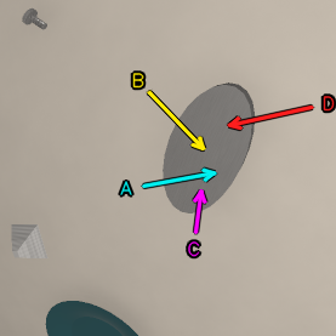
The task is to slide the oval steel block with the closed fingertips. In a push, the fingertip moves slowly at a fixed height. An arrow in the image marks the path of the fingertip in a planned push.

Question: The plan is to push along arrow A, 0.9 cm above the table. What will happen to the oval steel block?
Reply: It slides, and turns counterclockwise by about 30° (seen from above).
